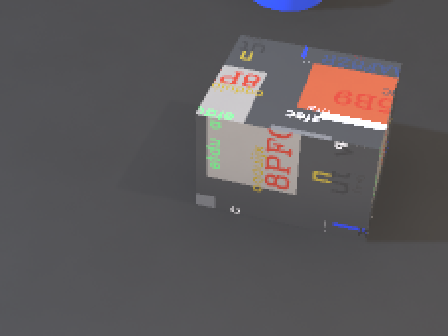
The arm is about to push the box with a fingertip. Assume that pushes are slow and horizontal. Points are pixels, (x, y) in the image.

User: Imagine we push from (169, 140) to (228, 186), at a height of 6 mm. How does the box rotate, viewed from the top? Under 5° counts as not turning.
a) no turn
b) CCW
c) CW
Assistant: b
